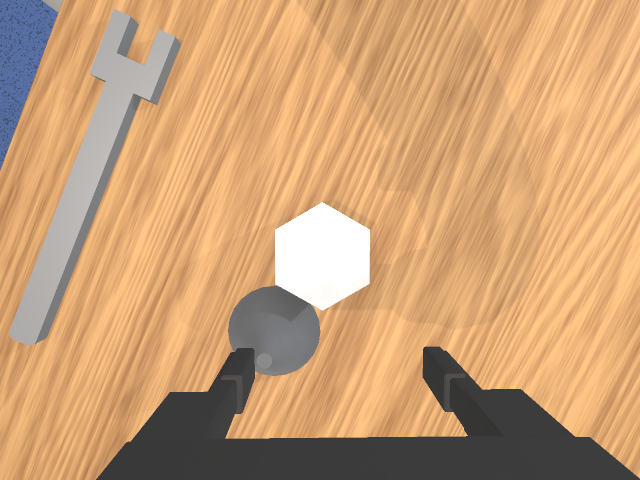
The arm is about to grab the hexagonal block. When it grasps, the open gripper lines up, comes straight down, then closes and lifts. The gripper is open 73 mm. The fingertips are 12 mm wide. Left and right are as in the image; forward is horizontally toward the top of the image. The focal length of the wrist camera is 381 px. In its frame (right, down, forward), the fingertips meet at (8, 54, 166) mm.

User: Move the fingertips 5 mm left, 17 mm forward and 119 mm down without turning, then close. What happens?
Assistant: It's held firmly, and lifts cleanly.

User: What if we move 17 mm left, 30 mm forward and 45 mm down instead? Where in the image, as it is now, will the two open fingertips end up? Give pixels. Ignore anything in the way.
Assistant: (235, 277) and (368, 277)

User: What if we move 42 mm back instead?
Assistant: (256, 455) and (420, 453)

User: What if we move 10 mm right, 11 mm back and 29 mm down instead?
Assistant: (283, 361) and (425, 359)

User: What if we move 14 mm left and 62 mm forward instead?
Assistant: (219, 221) and (392, 220)
